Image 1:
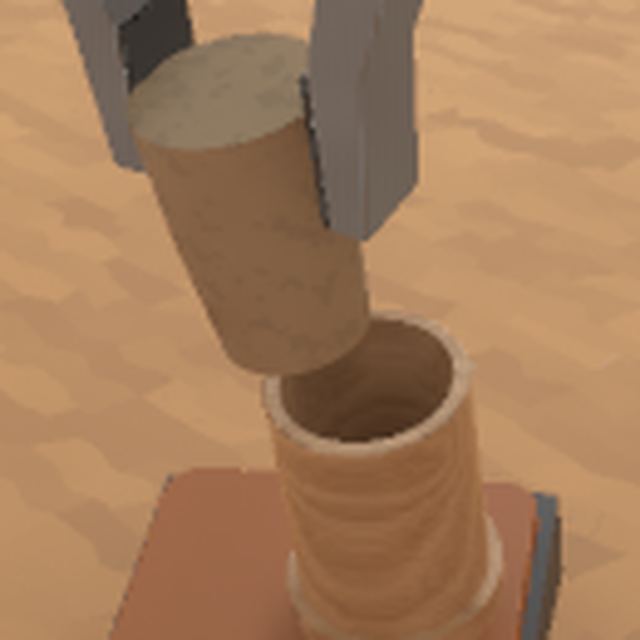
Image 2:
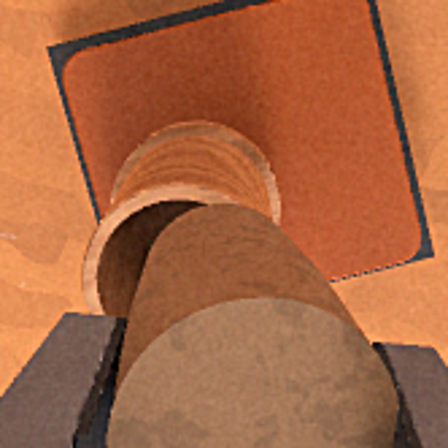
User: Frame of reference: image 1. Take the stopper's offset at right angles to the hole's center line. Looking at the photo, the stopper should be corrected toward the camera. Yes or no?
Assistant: No
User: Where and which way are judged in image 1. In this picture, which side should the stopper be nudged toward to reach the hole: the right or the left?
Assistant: It should be nudged toward the right.
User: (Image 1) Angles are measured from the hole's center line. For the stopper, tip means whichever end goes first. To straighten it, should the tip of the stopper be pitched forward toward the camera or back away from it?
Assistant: The tip should be pitched back away from the camera.
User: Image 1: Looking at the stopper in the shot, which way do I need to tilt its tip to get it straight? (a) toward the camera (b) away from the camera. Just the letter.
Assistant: b
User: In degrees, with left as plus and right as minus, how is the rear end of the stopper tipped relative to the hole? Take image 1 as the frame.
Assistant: +5°
